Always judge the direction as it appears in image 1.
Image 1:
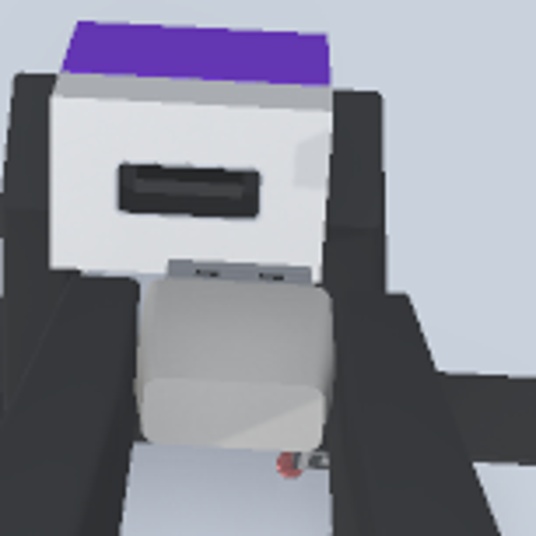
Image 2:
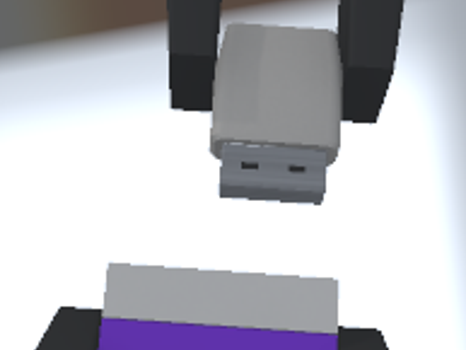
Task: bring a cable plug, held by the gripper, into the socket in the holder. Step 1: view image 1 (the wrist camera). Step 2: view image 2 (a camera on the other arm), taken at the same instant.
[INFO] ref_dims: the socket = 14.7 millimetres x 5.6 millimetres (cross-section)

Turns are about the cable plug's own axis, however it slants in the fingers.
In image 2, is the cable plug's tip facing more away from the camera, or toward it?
toward
